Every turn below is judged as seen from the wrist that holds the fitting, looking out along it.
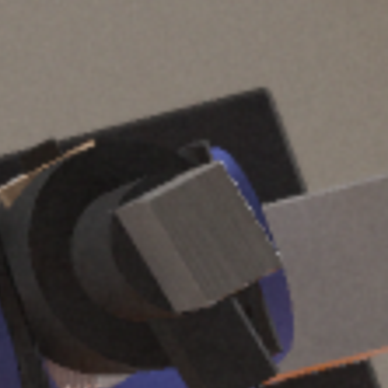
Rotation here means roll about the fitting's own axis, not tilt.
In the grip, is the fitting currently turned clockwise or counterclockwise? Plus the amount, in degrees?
13° clockwise
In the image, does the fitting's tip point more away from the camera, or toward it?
Toward
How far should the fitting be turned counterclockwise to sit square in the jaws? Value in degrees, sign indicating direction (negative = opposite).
13
